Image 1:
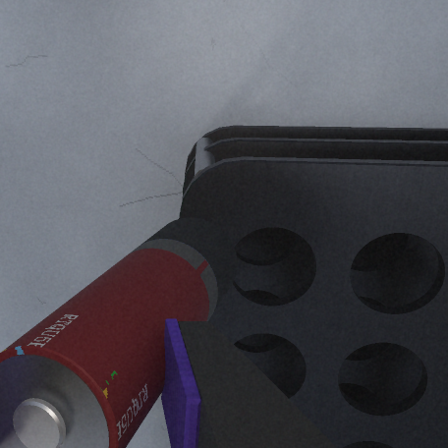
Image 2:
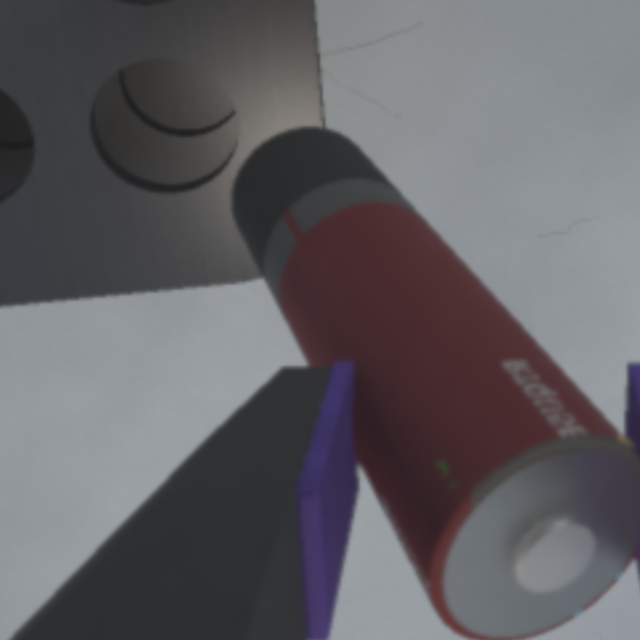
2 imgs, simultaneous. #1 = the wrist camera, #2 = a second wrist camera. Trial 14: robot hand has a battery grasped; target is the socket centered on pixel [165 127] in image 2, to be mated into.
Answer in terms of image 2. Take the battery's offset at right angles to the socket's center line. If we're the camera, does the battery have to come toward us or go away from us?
toward us
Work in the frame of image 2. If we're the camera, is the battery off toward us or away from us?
away from us
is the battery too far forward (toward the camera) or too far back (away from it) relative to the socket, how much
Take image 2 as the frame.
too far back, 1.5 mm
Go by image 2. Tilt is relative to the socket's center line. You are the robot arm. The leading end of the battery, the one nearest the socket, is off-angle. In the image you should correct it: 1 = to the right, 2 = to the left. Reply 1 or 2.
1
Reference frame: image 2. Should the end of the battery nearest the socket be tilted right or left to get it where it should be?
right
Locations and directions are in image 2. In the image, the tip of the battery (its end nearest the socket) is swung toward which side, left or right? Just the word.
left
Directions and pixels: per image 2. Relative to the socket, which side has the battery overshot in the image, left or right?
Right
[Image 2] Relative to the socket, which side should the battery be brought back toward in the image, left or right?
Left
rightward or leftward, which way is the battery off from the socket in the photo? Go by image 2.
rightward
